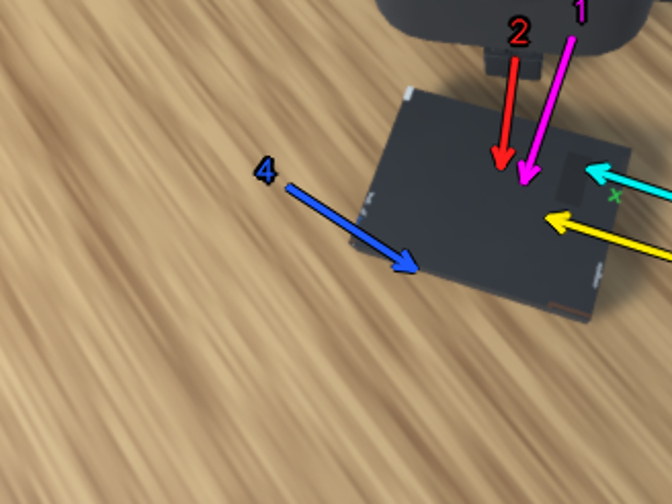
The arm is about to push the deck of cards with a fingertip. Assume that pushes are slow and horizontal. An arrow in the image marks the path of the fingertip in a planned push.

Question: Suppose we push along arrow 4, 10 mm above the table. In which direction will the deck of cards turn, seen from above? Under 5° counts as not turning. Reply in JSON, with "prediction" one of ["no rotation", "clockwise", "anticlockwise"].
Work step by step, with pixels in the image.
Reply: The push goes from [289, 187] to [413, 268].
In the image, it goes mostly right.
The center of mass is at [493, 200].
The push's line passes below the center of mass.
Pushing right, below the center of mass, turns it counterclockwise.
Answer: {"prediction": "anticlockwise"}
